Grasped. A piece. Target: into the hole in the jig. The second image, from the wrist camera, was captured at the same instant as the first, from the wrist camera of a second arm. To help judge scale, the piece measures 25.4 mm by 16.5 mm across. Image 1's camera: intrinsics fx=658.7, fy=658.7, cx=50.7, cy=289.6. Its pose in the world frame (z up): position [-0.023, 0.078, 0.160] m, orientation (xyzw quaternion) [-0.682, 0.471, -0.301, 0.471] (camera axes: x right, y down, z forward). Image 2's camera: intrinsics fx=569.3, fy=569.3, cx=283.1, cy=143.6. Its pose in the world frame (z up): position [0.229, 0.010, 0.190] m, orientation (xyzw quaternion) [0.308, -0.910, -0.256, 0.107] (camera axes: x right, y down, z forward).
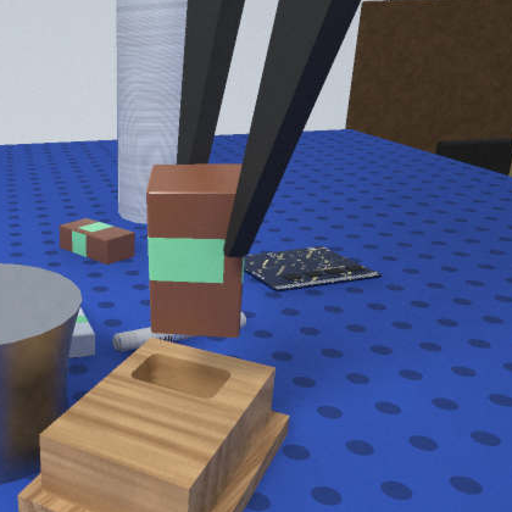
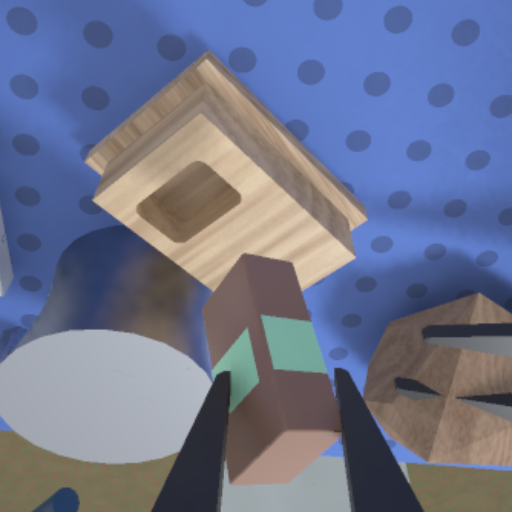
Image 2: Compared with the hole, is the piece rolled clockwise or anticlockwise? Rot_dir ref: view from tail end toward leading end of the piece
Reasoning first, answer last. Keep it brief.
Across its leading end, its midline runs from (220, 281) to (271, 289)
Matched to the hole, that would run from (227, 275) to (265, 295)
So it's rolled about 20° anticlockwise
So: Anticlockwise
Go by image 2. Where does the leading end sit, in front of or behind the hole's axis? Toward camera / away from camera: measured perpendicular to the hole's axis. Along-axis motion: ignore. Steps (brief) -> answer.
Image 2: leading end at (246, 285), hole at (188, 204)
Image 1: leading end at (195, 318), hole at (180, 374)
Let g be the gap along the axis, d the offset away from image 2's camera, and s the offset to the right in image 2
s ≈ 19.5 mm
In image 2 it looks 20.1 mm out along the axis: 0.62 g + 0.78 d - 0.07 s = 20.1
In image 1 it looks 17.0 mm out along the axis: 0.87 g - 0.17 d - 0.46 s = 17.0
Solving: g = 30.5 mm, d = 3.3 mm
So: Behind
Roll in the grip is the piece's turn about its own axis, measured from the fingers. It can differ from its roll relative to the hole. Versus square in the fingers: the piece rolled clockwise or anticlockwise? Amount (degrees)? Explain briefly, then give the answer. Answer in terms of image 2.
Across its leading end, its midline runs from (220, 281) to (271, 289)
Square in the fingers, that would run from (217, 291) to (275, 279)
So it's rolled about 32° clockwise
So: Clockwise, 32°
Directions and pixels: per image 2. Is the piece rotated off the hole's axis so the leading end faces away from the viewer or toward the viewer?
Toward
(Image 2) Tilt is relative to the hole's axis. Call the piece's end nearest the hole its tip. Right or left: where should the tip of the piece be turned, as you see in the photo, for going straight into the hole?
right
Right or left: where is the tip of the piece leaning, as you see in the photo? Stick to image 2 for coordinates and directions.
left
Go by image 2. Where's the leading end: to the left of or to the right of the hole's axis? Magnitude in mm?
Right, 19.5 mm
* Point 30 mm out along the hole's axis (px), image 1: (184, 294)
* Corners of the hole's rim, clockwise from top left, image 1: (127, 376), (154, 352), (233, 372), (211, 400)
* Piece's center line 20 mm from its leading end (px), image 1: (196, 263)
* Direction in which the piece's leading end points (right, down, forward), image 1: [0.12, 0.81, 0.58]
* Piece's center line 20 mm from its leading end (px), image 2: (261, 349)
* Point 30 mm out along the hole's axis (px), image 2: (177, 271)
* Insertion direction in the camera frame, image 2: [-0.04, -0.53, 0.85]
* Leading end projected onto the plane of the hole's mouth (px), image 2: (248, 216)
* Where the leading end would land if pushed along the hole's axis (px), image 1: (191, 405)
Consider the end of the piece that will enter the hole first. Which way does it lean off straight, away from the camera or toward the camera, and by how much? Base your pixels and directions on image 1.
Away from the camera, 14°
